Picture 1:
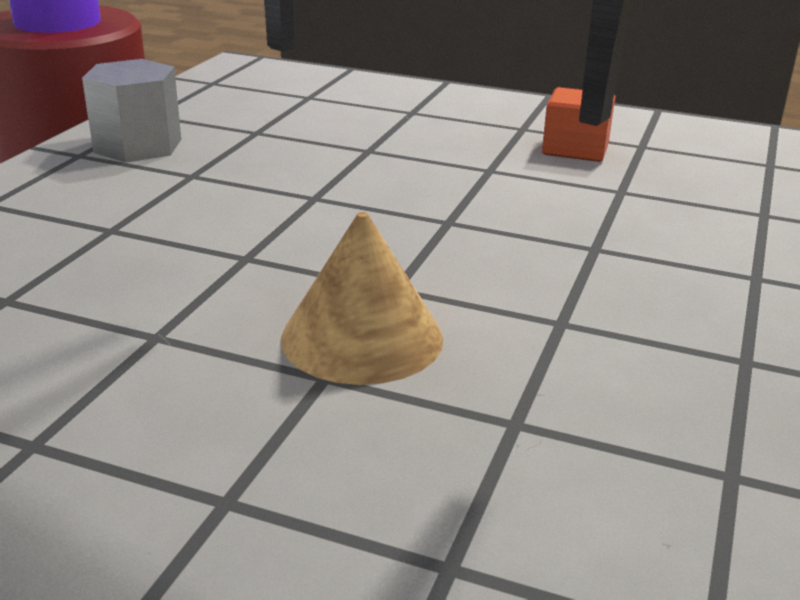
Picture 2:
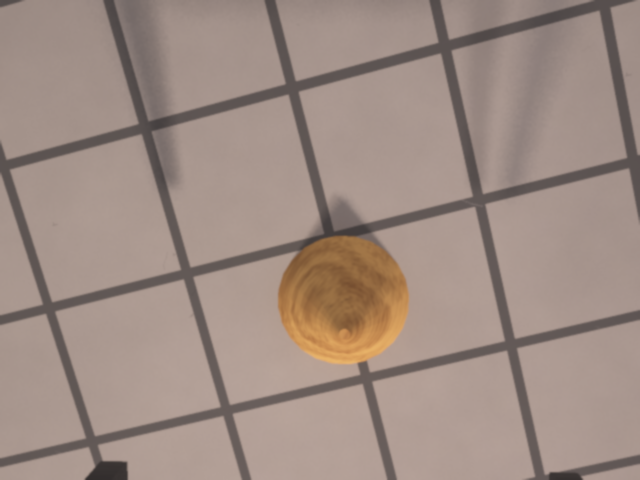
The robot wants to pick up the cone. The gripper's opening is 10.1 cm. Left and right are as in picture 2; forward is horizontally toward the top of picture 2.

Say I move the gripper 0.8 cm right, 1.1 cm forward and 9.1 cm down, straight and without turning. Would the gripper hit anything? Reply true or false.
true
